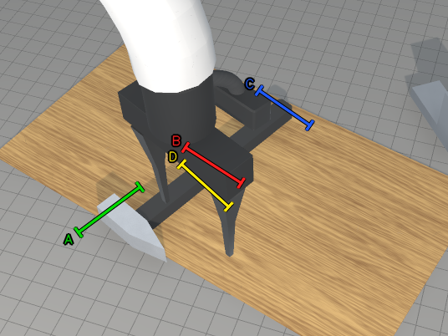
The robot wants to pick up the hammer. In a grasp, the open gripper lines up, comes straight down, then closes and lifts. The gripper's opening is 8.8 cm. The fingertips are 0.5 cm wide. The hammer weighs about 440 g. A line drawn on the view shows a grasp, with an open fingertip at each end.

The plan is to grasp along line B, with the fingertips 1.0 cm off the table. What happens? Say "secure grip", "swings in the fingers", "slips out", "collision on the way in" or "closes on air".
swings in the fingers
